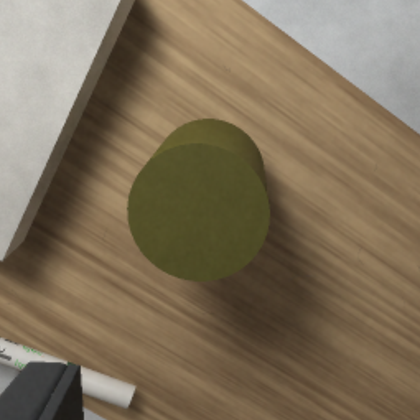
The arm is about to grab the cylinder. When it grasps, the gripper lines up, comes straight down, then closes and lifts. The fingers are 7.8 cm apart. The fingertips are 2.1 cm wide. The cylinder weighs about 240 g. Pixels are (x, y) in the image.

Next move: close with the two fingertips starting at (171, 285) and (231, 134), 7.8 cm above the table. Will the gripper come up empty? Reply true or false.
false
